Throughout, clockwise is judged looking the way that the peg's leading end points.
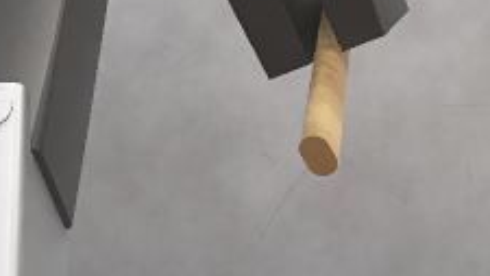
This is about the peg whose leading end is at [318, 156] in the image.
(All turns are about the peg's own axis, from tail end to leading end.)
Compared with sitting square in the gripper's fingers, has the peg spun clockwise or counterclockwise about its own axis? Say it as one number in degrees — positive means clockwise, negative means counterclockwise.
0
